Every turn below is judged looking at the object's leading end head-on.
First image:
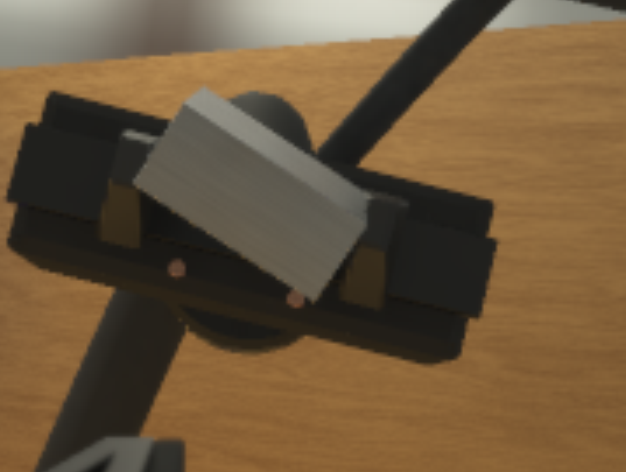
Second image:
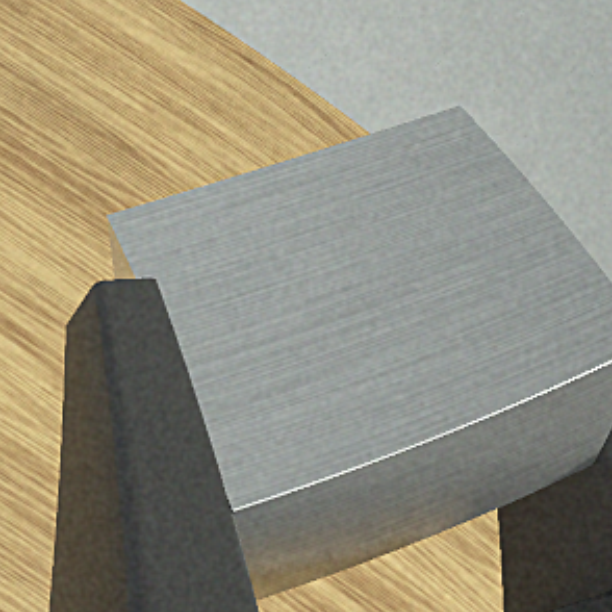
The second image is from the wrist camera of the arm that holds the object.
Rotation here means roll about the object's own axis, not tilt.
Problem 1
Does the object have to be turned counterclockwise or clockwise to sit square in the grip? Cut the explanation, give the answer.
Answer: Counterclockwise
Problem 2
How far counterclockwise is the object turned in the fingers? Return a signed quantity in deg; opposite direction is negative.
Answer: -19.5
